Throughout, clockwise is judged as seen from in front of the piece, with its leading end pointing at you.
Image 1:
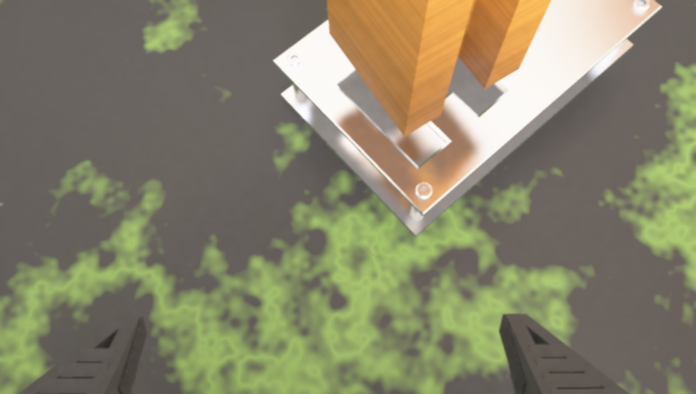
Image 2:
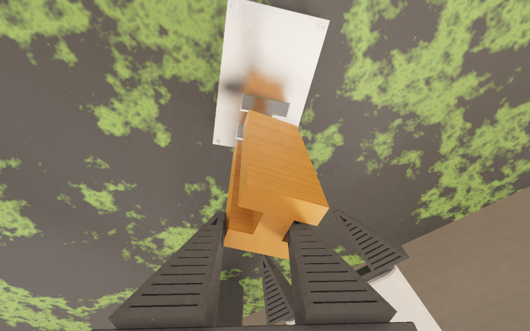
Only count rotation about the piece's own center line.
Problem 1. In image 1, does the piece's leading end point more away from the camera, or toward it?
away

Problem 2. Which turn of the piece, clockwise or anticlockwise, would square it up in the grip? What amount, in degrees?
clockwise, 20°
